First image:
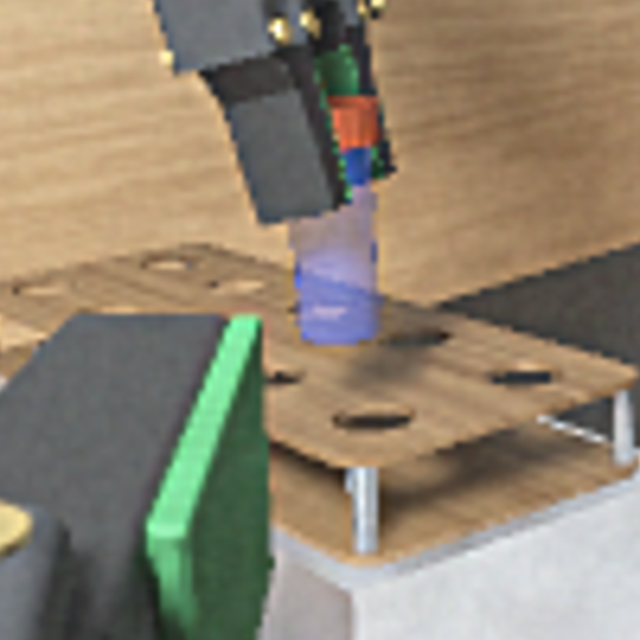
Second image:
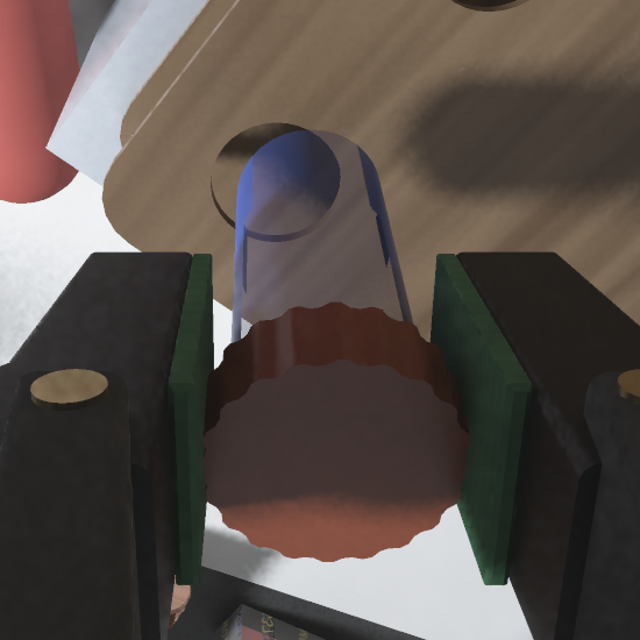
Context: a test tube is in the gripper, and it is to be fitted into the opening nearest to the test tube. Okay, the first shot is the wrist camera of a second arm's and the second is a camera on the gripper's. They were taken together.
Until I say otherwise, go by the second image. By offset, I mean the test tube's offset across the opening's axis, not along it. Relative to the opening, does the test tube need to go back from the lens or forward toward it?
Back from the lens, 6.9 mm.

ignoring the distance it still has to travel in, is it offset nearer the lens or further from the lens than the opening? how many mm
nearer the lens, 6.9 mm

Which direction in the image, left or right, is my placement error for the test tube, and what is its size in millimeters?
Right, 4.2 mm

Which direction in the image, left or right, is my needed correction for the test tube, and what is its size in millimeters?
Left, 4.2 mm

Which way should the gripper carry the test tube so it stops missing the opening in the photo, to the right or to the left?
It should carry it to the left.
